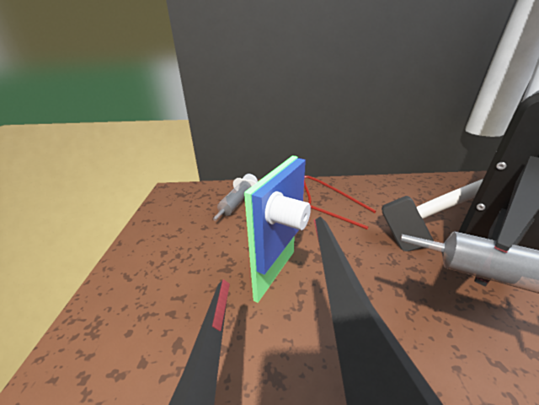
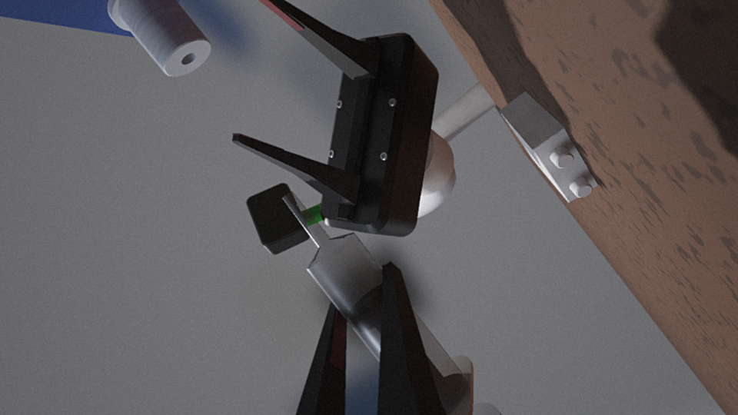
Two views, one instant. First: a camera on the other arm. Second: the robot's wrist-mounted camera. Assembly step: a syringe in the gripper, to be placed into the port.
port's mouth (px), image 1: (305, 216)
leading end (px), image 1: (401, 237)
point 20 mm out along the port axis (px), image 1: (336, 226)
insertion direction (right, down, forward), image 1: [-0.87, -0.25, 0.44]
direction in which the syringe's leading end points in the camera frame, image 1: [-0.89, -0.22, 0.39]
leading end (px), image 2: (287, 194)
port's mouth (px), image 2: (188, 58)
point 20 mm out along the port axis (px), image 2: (229, 108)
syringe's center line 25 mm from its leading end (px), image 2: (334, 256)
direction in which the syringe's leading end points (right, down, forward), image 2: [-0.61, -0.79, -0.03]
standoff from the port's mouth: 54.2 mm
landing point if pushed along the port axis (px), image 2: (174, 57)
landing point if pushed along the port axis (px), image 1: (309, 211)
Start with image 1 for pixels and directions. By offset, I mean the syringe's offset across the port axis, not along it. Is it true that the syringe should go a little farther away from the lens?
No
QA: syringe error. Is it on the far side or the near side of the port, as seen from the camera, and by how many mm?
Far side, 5.1 mm
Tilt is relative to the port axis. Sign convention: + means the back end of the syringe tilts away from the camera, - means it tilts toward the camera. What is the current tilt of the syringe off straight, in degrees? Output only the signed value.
+2.7
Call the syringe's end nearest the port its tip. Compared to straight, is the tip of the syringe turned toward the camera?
Yes
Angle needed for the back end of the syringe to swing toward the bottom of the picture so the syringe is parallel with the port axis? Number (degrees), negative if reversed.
2.0
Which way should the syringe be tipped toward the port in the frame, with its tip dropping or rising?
rising
